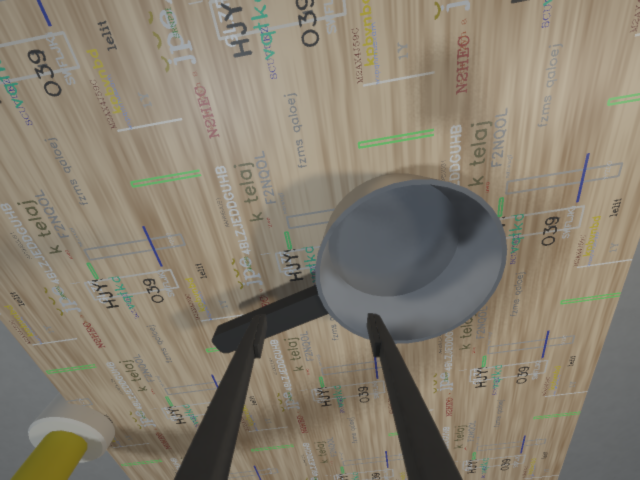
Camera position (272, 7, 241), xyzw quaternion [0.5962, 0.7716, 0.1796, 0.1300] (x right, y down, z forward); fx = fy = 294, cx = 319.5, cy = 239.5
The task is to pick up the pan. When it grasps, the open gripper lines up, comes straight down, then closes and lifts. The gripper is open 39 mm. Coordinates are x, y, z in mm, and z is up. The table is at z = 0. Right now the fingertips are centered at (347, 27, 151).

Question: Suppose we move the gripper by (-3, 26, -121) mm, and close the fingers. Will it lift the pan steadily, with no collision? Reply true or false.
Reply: false

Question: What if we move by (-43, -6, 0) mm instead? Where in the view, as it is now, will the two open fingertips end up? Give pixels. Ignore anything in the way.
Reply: (271, 216) and (390, 215)

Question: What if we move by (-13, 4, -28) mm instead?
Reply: (290, 258) and (375, 257)
